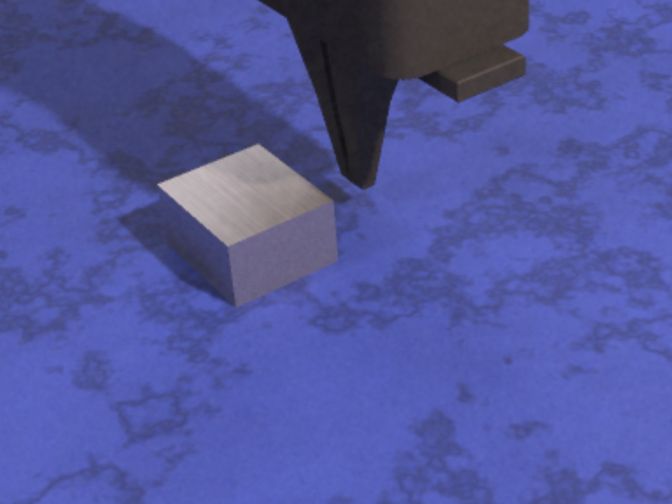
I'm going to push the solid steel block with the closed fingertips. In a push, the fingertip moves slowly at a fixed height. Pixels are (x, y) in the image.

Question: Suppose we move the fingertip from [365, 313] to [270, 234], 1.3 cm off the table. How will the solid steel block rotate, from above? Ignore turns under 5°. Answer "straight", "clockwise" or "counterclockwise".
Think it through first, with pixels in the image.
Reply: In the image, it goes mostly left.
The center of mass is at [247, 222]. Projected to the push's height, it's at [246, 215].
The push's line passes through the center of mass.
Pushing left, through the center of mass, slides it with almost no turn.
Answer: straight
